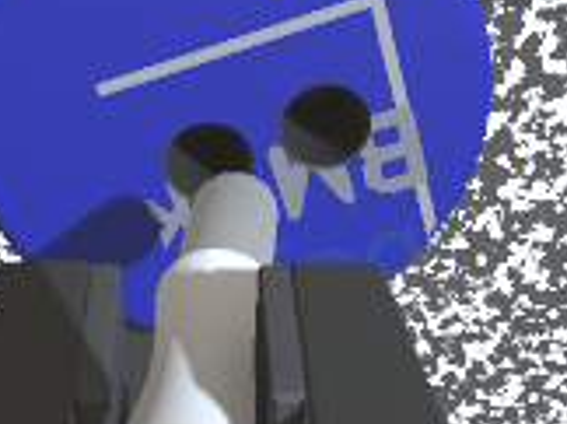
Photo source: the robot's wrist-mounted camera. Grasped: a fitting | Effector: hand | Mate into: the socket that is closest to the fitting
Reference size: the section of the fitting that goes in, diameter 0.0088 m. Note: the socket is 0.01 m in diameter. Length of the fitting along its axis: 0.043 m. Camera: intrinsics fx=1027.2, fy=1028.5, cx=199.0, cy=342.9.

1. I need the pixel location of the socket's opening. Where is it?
[208, 164]

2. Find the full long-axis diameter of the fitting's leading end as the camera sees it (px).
81

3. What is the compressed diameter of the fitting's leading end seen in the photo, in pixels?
73

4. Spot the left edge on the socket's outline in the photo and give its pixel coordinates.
[166, 166]

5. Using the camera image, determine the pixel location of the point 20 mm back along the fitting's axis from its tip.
[215, 314]

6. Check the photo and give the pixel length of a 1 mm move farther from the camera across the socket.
7.6

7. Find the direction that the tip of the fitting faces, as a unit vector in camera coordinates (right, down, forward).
[0.11, -0.55, 0.83]

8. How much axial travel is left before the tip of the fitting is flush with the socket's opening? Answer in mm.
17.6 mm

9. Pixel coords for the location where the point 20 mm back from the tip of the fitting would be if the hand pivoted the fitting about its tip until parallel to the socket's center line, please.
[243, 329]

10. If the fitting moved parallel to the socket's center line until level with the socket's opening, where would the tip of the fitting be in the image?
[230, 131]

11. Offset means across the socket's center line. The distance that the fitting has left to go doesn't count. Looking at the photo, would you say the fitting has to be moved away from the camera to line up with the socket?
Yes

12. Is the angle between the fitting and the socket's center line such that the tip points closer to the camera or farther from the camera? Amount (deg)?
5 deg farther

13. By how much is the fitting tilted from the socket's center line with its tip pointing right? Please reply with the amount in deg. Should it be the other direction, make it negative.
7

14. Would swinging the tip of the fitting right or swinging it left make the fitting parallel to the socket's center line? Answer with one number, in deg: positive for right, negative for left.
-7

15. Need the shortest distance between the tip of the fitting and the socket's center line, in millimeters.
4.9
